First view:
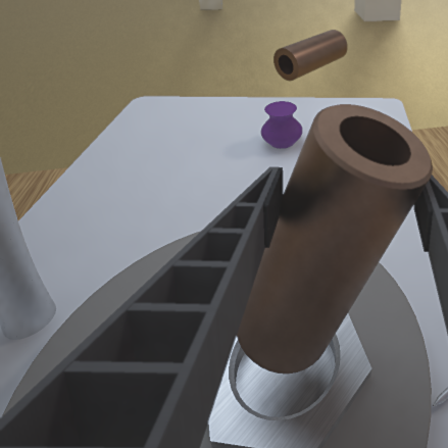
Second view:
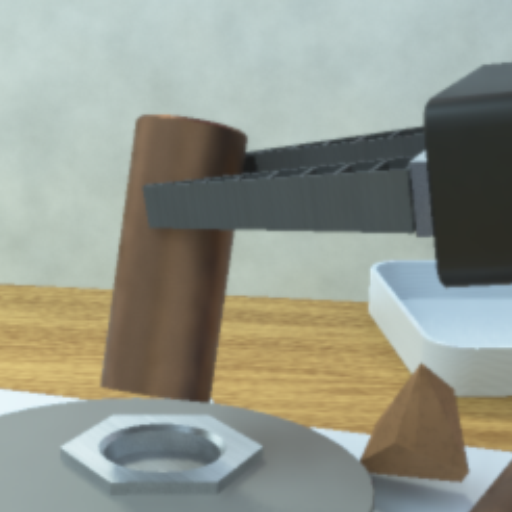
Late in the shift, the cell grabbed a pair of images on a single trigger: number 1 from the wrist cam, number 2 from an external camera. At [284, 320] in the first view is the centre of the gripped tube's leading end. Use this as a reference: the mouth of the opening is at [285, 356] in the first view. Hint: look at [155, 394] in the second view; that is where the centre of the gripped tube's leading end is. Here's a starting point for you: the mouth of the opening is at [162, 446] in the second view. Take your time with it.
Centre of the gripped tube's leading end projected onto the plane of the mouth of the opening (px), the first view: [286, 350]

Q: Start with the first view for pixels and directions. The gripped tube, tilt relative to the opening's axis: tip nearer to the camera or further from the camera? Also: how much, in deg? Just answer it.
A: Further, 5°

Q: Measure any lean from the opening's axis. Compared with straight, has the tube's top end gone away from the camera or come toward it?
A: Toward

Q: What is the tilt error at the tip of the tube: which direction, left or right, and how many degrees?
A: Left, 19°

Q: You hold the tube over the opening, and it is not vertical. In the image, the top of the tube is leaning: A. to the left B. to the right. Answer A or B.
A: B
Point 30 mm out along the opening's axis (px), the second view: [162, 368]
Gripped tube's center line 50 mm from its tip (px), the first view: [326, 238]
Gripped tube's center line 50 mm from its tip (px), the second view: [174, 254]
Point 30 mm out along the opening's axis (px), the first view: [282, 310]
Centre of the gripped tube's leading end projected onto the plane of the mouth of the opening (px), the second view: [155, 445]

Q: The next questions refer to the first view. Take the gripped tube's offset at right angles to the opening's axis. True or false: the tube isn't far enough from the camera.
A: False

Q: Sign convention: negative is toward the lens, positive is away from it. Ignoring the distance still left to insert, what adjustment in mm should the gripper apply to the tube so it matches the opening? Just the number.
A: -3
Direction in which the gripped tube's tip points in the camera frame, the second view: [-0.15, 0.98, 0.10]
